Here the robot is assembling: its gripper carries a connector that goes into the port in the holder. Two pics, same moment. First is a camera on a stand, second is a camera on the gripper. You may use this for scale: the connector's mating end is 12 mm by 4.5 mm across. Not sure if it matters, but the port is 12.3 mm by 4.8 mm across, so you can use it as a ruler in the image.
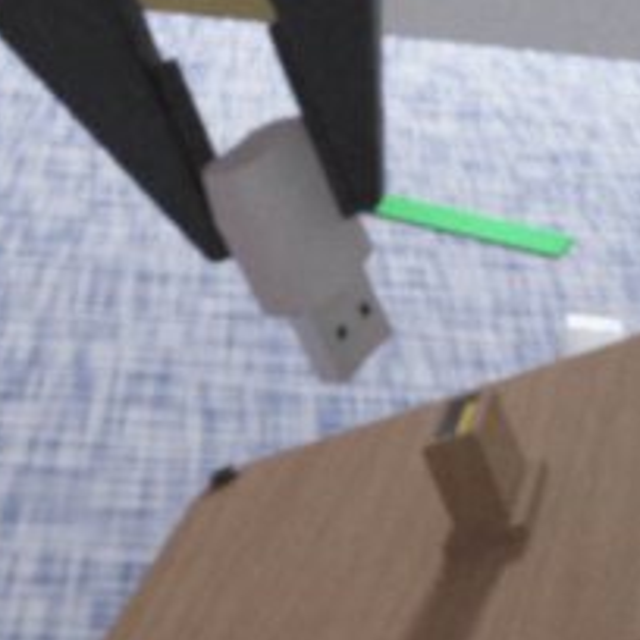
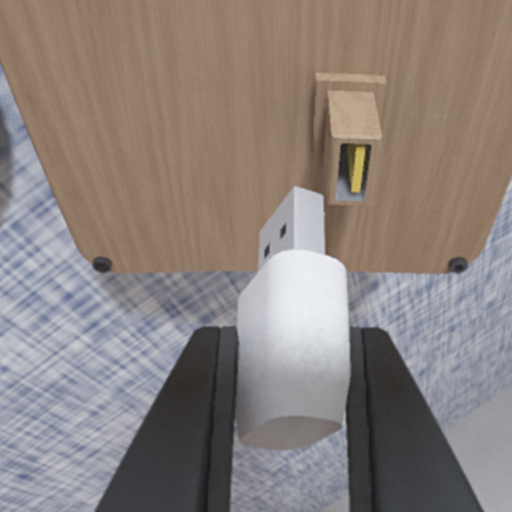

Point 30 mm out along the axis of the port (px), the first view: [371, 210]
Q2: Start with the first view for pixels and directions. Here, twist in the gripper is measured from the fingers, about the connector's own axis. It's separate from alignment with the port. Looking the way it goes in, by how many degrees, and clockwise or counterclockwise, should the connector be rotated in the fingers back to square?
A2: It should be rotated 26.1° counterclockwise back to square.
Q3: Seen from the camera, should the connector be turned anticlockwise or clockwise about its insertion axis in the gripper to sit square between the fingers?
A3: Anticlockwise
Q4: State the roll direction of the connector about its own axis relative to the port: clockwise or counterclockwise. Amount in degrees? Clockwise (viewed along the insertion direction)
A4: Clockwise, 26.1°
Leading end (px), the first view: [358, 358]
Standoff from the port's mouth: 11.2 mm
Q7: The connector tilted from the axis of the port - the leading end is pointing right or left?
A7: Right
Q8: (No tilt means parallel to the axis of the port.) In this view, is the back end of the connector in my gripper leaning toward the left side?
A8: Yes
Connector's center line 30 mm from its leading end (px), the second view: [288, 413]
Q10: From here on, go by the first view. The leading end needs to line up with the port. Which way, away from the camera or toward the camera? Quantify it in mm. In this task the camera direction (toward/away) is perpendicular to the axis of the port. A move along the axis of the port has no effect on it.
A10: Toward, 4.9 mm
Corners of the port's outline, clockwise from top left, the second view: [340, 143], [372, 144], [364, 201], [335, 200]
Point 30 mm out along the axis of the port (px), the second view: [367, 329]
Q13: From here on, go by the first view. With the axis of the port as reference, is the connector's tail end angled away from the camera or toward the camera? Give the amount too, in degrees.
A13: Toward, 6.4°
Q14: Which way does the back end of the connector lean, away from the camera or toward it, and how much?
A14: Toward the camera, 6.4 degrees.
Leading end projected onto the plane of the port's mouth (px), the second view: [290, 164]
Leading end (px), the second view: [290, 213]
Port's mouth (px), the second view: [353, 173]
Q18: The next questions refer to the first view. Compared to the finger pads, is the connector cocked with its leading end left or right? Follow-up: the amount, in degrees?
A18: Right, 0.2°
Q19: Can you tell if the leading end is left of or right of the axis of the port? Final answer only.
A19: Left
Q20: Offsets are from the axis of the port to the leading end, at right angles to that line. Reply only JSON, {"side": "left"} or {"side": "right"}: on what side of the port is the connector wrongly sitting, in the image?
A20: {"side": "left"}
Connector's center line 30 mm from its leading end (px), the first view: [262, 162]
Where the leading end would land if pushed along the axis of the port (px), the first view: [390, 432]
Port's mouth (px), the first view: [457, 415]
